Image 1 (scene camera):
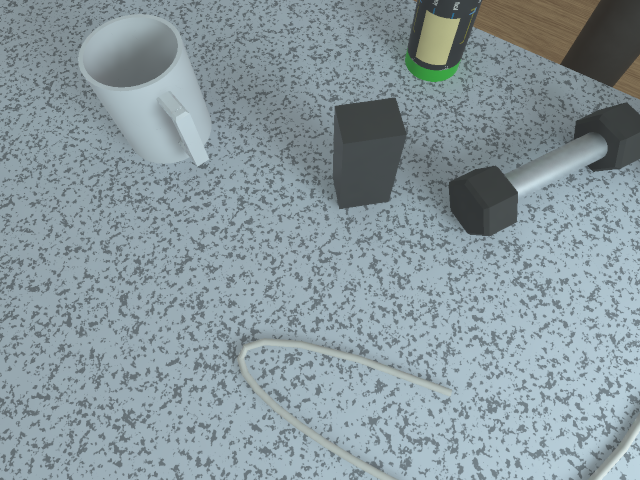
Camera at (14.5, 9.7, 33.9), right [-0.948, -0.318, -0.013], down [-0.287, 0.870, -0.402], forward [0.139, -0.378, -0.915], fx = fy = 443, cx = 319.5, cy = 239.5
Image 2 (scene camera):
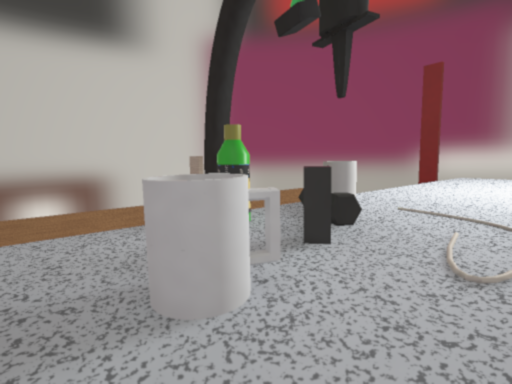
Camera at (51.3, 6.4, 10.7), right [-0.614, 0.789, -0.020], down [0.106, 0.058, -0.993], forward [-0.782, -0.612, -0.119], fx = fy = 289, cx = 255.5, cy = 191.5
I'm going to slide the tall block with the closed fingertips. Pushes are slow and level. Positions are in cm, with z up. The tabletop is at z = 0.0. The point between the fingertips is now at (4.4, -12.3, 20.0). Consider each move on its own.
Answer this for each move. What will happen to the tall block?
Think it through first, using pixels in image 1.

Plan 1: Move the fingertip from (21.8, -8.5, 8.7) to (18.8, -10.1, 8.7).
Center of mass: (364, 158)
Path: (309, 129) to (356, 122)
The push is 8.7 cm up, and the edge of the base is 2.2 cm past the center of mass.
Tipping takes table friction over about 0.3, and most tables have more.
Answer: It starts to tip over.

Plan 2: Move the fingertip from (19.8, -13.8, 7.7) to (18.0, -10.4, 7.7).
Center of mass: (364, 158)
Path: (356, 89) to (367, 130)
The push is 7.7 cm up, and the edge of the base is 1.6 cm past the center of mass.
Tipping takes table friction over about 0.2, and most tables have more.
Answer: It starts to tip over.
